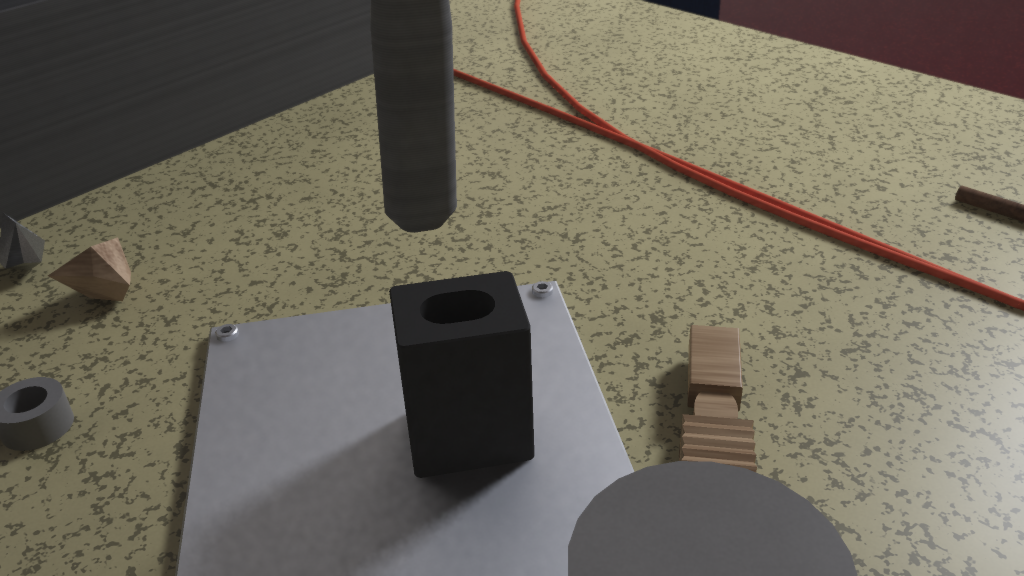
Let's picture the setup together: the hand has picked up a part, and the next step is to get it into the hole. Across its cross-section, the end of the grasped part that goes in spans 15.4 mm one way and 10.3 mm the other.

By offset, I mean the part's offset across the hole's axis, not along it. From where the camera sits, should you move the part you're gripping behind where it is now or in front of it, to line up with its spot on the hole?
In front

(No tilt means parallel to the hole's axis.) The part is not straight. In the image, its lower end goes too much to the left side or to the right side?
left

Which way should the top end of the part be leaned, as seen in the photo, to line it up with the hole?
Left

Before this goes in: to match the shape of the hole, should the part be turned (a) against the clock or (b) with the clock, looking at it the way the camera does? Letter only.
b

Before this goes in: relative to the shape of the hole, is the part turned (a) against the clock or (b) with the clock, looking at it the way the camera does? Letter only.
a

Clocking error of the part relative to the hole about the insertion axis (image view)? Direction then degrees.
CCW 7 deg

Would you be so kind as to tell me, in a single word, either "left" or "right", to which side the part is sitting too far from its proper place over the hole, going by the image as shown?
left

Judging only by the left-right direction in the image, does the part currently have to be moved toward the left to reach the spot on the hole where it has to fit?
No

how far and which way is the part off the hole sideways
6 mm left
